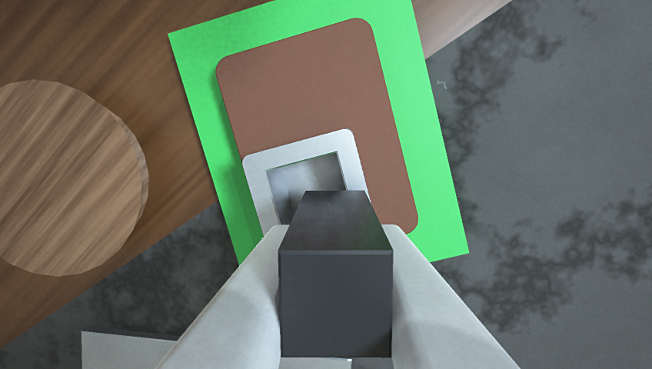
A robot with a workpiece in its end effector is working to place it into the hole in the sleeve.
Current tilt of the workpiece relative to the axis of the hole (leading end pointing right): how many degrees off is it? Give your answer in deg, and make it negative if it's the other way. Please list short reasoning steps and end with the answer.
Leading end at (335, 218)
50 mm back along its center line: (335, 291)
If it were straight, that would be at (321, 293)
The difference has a component of 14.3 px right
At about 6.38 px/mm, that's 14.3 / 6.38 = 2.2 mm
Its rear end leans asin(2.2 / 50) = 3° that way, so its leading end points left
Final answer: -3

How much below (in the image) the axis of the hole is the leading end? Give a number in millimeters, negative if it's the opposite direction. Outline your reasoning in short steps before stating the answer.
Leading end at (335, 218), hole at (310, 197)
Gap along the axis ≈ 7.0 mm
Pushed straight in, it lands at (336, 213)
Its miss has a component of 15.6 px down in the image
Scale that way ≈ 3.3 px/mm
Offset = 15.6 / 3.3 = 4.7 mm
Final answer: 4.7

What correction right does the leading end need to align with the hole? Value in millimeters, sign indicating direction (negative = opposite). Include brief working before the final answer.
Leading end at (335, 218), hole at (310, 197)
Gap along the axis ≈ 7.0 mm
Pushed straight in, it lands at (336, 213)
Its miss has a component of 26.0 px right
Scale that way ≈ 3.36 px/mm
Offset = 26.0 / 3.36 = 7.7 mm
Final answer: -7.7

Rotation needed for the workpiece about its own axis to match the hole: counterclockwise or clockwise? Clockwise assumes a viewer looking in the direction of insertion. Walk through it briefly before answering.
Across its leading end, its midline runs from (307, 219) to (362, 218)
Matched to the hole, that would run from (308, 225) to (361, 212)
So it's rolled about 15° clockwise
Final answer: Counterclockwise

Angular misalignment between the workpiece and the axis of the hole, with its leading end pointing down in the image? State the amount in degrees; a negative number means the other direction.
0
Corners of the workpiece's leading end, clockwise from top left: (307, 192), (362, 191), (362, 245), (308, 245)
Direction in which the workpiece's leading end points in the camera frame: [0.02, -0.14, 0.99]
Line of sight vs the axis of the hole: 12°
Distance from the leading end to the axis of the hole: 9.1 mm
